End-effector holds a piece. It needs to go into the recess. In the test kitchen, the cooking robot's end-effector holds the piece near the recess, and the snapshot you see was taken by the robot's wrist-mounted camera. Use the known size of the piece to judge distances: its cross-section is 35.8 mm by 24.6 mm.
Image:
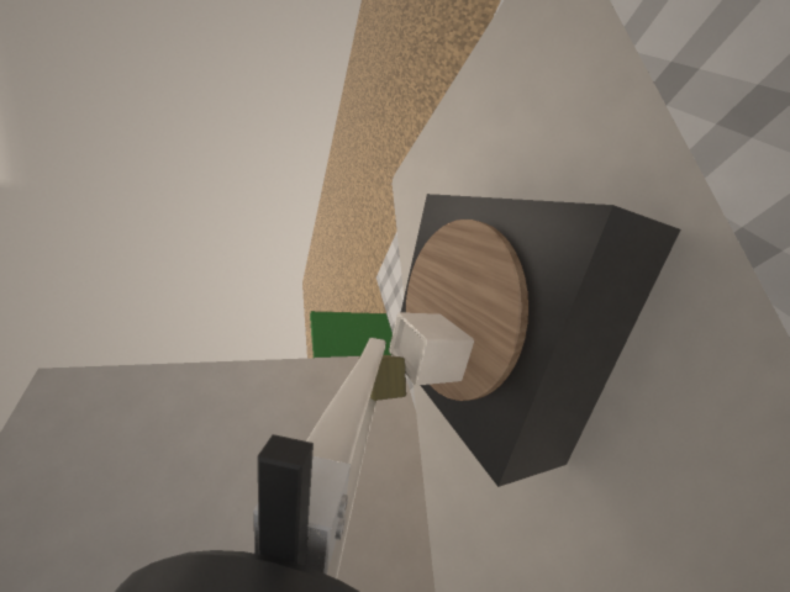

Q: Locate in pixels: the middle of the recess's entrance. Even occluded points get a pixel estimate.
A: x=405, y=346
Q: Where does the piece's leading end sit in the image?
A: x=395, y=374
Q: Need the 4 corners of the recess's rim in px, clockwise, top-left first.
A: x=398, y=318, x=423, y=342, x=413, y=378, x=391, y=349
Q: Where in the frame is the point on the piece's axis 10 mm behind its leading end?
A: x=382, y=375
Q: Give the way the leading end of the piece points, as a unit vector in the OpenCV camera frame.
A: [0.93, 0.02, 0.37]
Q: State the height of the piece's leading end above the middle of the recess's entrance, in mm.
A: 3
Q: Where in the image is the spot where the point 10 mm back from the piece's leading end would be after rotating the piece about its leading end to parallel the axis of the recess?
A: x=382, y=374
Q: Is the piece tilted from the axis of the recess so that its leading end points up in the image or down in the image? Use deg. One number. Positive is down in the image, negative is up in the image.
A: -1
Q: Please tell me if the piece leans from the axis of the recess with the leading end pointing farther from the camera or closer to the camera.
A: closer
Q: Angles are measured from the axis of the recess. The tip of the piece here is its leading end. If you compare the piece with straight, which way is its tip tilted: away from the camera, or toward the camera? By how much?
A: Toward the camera, 5 degrees
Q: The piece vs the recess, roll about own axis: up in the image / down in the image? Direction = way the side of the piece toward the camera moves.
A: up
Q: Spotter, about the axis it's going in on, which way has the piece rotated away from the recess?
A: Counterclockwise
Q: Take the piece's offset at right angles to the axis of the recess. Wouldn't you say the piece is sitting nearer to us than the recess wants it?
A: No
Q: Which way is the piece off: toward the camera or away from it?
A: Away from the camera, 11 mm.
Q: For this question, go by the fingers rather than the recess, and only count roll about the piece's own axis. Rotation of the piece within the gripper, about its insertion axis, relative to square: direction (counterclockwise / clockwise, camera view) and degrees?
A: counterclockwise, 29°
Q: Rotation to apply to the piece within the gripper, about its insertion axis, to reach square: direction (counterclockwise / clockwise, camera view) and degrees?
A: clockwise, 29°
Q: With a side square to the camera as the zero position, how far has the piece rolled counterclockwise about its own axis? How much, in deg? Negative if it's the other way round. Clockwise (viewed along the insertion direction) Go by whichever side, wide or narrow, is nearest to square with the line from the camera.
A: -8
